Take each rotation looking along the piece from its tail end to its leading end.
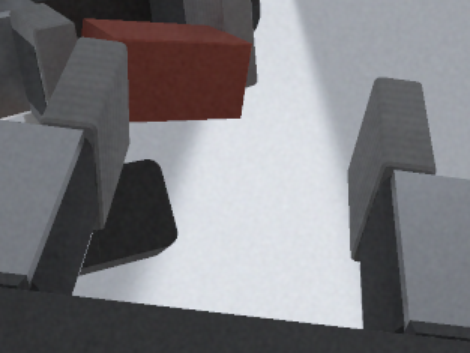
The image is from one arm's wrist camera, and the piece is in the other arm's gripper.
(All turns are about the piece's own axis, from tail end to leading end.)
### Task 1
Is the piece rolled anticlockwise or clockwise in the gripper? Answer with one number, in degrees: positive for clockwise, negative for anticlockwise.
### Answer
-15
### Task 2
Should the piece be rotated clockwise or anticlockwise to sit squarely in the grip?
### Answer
Clockwise
